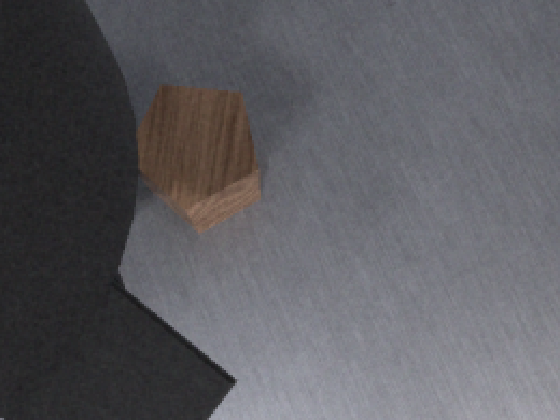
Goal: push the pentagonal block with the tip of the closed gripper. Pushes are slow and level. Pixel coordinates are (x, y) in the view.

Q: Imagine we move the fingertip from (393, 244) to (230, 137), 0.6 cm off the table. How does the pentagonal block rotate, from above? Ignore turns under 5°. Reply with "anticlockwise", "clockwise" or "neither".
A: anticlockwise
